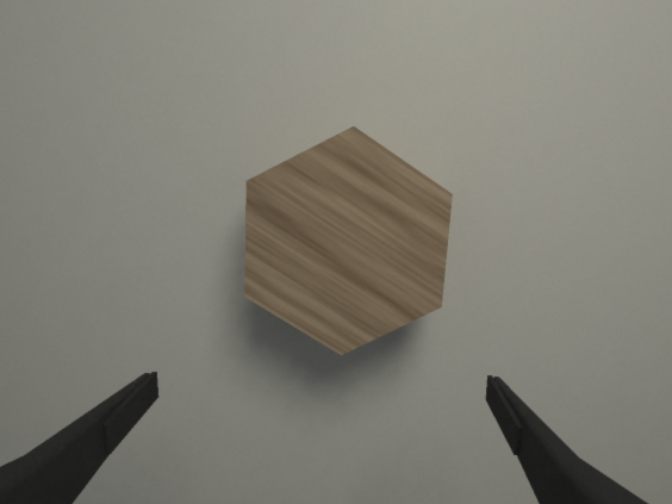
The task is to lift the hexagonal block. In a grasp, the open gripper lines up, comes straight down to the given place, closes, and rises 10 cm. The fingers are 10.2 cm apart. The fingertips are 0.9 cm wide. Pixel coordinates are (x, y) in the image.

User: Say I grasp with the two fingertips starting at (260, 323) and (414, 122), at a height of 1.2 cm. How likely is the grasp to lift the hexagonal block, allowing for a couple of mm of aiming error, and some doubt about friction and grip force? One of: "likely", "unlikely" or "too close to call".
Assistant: likely
